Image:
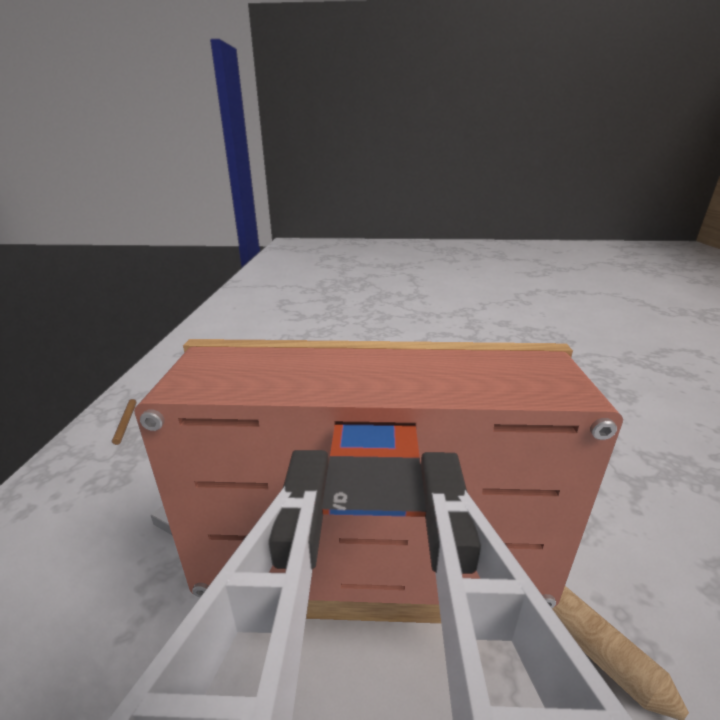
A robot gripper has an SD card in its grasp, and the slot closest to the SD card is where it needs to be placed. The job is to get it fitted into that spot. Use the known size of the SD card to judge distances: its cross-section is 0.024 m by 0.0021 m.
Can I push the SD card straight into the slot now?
Yes. It's lined up and straight, so slide it straight in.
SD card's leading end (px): (375, 428)
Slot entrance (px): (375, 425)
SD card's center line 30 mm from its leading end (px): (373, 506)
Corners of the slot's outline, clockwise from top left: (333, 421), (416, 422), (416, 430), (334, 428)
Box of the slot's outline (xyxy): [333, 421, 416, 430]
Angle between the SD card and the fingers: 0 degrees
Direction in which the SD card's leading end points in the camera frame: [0.04, -0.47, 0.88]
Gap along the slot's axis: 1.3 mm
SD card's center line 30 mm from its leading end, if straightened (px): (374, 506)
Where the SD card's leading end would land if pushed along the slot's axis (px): (375, 425)
